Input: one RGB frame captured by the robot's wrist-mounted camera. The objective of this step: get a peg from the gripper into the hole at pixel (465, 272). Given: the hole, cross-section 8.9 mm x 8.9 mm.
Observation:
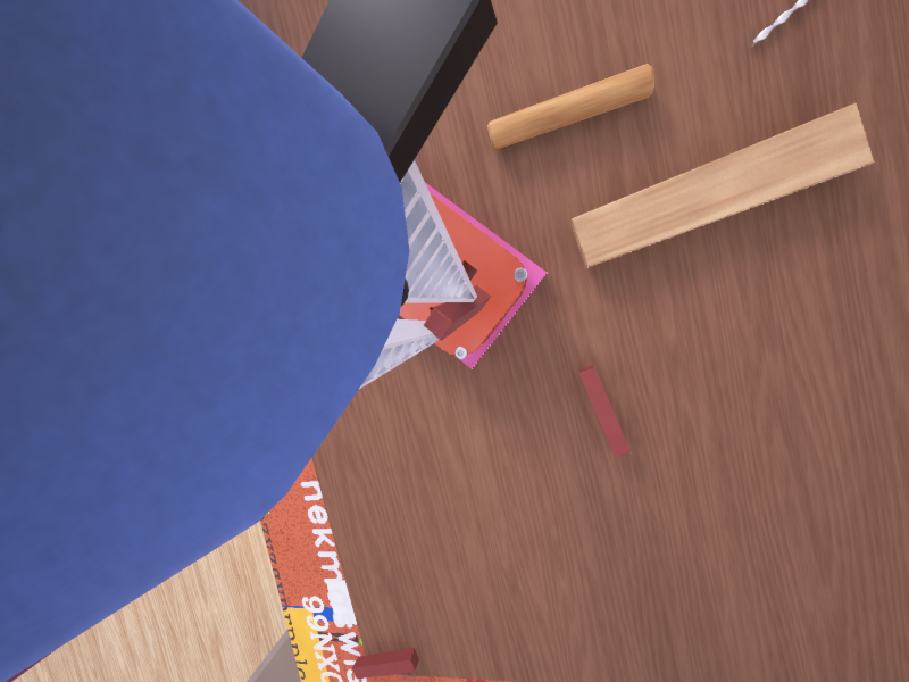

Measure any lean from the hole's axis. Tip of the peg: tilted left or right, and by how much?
Right by 6°
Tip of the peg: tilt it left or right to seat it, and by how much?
Left by 6°
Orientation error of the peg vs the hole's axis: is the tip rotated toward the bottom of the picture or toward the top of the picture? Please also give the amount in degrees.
Up, 10 deg
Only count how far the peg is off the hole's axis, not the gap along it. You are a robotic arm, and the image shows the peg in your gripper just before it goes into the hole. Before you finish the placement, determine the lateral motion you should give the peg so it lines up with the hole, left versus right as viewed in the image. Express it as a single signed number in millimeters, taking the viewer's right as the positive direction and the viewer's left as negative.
-9.6 mm
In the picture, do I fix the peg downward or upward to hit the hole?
Fix it upward in the picture.
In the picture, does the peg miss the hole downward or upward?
It misses downward in the picture.
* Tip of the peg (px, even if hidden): [479, 297]
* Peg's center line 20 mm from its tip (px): [464, 307]
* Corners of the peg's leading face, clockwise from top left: [477, 286], [490, 296], [481, 309], [468, 299]
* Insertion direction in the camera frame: [0.25, -0.13, 0.96]
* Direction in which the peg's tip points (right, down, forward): [0.35, -0.30, 0.89]
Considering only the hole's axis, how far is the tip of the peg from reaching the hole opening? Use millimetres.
Unclear when looking along the axis: probably 0 to 19 mm. A look from the side would settle it.
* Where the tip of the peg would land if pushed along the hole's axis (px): [484, 297]
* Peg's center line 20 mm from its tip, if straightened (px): [469, 298]
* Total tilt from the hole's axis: 12 deg
